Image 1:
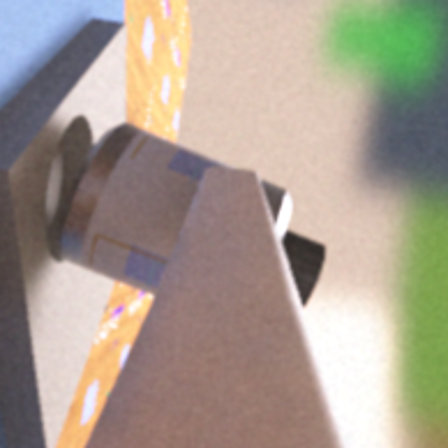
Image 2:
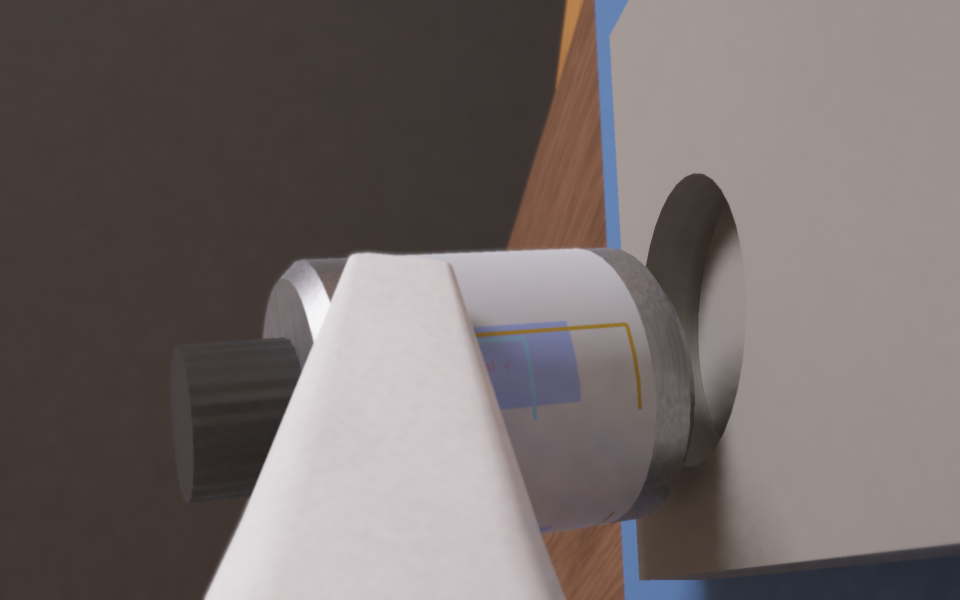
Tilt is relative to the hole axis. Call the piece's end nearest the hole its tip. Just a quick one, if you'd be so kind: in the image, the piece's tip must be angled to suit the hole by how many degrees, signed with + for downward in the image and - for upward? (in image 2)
+6°
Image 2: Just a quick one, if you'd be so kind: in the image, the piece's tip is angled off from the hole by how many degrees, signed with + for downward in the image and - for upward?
-6°
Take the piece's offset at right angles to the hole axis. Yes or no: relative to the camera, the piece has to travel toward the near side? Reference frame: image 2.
Yes
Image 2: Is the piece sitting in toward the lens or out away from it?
out
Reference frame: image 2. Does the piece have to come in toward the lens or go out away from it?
in
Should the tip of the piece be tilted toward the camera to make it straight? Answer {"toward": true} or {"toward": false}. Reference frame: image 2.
{"toward": true}
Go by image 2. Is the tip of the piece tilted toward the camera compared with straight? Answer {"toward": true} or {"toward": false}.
{"toward": false}
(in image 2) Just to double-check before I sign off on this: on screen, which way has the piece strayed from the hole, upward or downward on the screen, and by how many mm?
Downward, 8.2 mm
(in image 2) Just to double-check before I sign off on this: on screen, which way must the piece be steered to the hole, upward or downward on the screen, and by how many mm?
Upward, 8.2 mm
